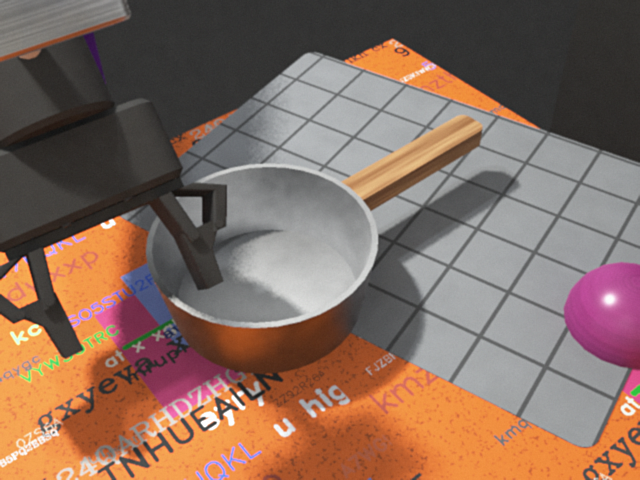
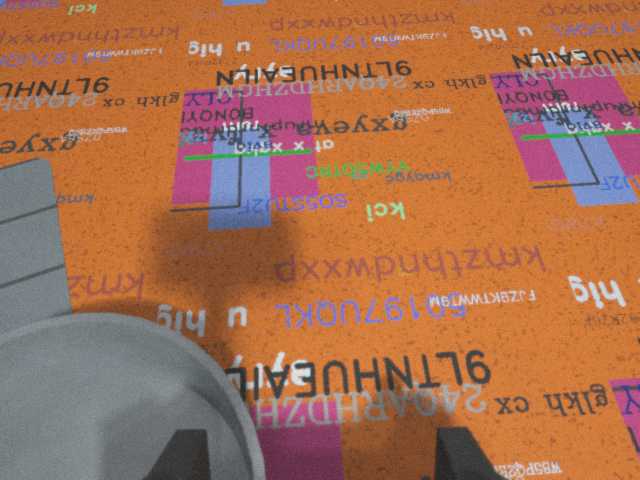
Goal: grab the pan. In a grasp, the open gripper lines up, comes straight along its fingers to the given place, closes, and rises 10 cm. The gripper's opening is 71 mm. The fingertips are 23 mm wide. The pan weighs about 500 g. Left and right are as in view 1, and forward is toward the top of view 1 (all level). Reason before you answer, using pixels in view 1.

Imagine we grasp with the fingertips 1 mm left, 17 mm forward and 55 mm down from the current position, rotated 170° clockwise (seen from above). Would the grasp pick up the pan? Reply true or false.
Open fingertips: (113, 390) and (209, 322)
Their height above the table: 0 mm
Way in: a finger hits the pan at (290, 323).
Answer: false
